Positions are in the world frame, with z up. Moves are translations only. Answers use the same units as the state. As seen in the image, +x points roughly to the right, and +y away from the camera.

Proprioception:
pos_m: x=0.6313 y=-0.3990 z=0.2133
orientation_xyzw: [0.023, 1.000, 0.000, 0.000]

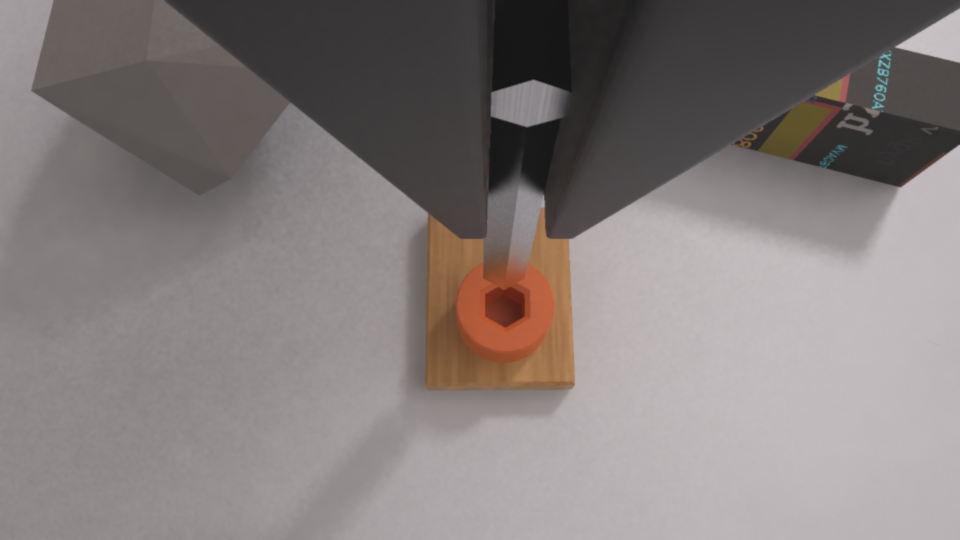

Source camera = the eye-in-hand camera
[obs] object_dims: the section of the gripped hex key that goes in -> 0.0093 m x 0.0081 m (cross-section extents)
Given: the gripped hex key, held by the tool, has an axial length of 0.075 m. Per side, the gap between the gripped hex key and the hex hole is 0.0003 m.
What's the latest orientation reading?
[0.023, 1.000, 0.000, 0.000]
